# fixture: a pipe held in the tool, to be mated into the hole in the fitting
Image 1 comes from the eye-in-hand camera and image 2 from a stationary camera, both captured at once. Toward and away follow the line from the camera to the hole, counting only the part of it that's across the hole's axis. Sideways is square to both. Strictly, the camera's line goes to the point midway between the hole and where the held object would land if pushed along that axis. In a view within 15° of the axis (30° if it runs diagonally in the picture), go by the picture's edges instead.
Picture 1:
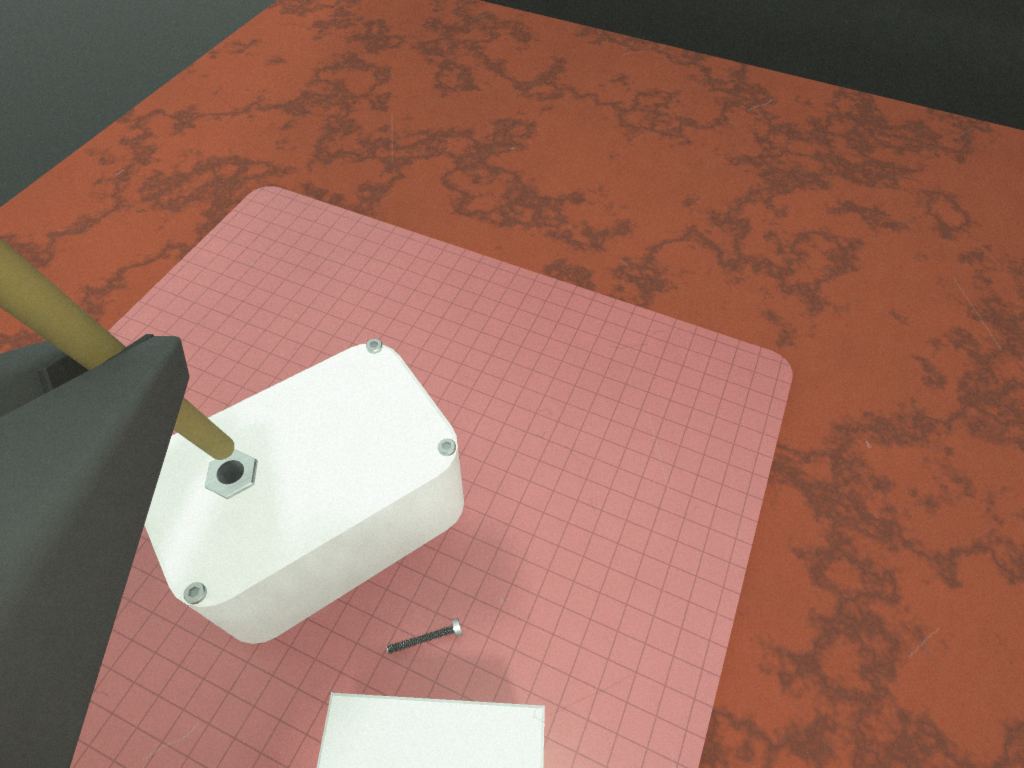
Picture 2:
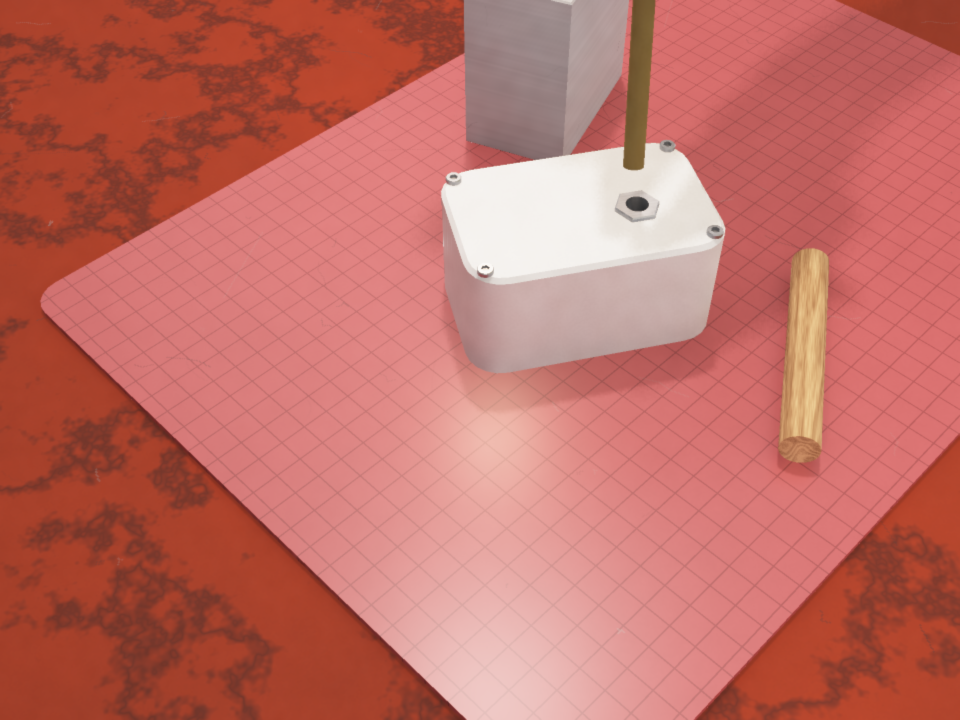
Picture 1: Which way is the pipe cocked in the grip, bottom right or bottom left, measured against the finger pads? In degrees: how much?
8° left

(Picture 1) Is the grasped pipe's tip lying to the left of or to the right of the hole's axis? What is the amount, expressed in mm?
2.0 mm right

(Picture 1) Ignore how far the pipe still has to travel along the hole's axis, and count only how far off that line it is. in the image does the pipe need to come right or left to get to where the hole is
left

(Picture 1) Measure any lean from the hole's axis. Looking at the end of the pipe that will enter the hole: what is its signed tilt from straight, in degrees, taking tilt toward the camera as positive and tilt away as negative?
-15°

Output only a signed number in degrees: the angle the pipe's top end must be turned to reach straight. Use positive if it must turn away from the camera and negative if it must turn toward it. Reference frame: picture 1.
15

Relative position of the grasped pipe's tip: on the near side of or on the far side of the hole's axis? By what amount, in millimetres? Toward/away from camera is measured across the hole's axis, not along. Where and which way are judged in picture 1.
1.9 mm to the near side

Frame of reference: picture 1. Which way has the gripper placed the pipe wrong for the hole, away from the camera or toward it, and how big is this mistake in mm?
Toward the camera, 1.9 mm.
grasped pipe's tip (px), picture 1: [221, 447]
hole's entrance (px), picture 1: [230, 472]
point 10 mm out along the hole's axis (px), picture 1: [217, 455]
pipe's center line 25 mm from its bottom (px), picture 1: [188, 421]
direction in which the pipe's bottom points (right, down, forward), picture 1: [-0.12, 0.33, 0.94]
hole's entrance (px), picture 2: [637, 203]
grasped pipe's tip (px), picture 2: [633, 166]
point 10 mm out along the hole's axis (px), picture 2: [640, 179]
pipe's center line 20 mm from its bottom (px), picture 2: [637, 105]
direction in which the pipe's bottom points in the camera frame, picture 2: [0.01, 0.85, 0.53]
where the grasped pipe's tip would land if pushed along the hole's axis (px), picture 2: [629, 201]
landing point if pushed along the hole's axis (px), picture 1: [240, 472]

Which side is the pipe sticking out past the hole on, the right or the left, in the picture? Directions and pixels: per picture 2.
left

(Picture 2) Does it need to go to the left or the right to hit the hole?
right
